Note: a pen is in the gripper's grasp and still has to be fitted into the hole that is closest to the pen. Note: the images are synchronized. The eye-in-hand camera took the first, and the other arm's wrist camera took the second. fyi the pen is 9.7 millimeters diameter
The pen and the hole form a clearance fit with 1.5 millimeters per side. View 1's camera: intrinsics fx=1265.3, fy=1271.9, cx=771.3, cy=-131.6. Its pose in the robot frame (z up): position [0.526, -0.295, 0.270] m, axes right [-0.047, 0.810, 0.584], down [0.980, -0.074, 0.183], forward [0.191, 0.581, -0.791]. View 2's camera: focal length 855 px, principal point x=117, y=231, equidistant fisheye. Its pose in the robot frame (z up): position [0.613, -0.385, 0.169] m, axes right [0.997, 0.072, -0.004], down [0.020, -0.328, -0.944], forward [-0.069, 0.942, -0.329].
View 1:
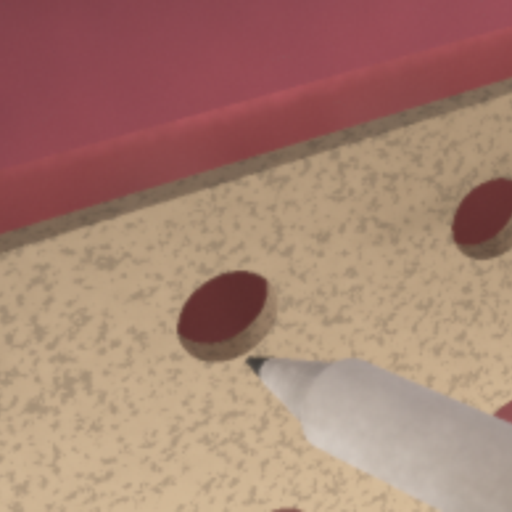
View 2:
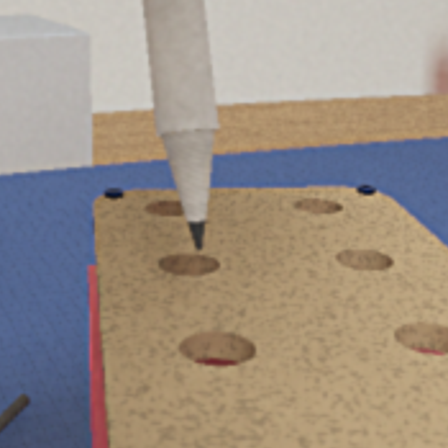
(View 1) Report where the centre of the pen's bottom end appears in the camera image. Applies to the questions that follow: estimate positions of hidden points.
x=249, y=360
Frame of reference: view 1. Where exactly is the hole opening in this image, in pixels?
x=228, y=316
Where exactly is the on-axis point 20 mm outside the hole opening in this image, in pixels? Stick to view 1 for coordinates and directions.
x=269, y=393
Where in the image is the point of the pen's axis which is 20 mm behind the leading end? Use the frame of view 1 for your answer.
x=350, y=407
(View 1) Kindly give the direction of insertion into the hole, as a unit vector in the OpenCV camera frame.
[-0.58, -0.18, 0.79]
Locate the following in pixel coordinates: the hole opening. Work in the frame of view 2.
x=217, y=348
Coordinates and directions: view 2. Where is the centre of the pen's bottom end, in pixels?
x=199, y=250
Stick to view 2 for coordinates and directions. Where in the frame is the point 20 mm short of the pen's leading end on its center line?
x=186, y=120
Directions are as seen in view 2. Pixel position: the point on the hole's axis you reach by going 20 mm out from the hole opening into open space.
x=222, y=232
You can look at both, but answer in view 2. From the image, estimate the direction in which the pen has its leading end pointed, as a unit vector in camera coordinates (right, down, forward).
[0.10, 1.00, 0.01]
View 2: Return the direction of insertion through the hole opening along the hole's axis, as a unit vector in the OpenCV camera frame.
[0.00, 0.94, 0.33]
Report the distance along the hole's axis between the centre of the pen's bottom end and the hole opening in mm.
17.5 mm
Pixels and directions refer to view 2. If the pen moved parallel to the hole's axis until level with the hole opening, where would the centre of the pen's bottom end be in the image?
x=195, y=352
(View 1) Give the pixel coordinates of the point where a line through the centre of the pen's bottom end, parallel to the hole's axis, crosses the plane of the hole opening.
x=215, y=295
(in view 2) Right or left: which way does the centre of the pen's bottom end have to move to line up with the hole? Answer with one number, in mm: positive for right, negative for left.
3.5
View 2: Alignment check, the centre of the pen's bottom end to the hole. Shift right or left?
Right
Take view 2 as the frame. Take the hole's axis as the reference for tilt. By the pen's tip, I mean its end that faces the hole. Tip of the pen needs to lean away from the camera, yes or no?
Yes
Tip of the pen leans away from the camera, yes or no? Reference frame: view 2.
No
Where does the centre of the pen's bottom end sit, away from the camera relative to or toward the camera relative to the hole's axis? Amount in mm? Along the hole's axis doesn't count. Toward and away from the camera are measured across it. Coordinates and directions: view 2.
1.7 mm toward
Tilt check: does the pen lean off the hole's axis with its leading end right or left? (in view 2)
Right
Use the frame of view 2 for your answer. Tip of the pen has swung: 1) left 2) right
2
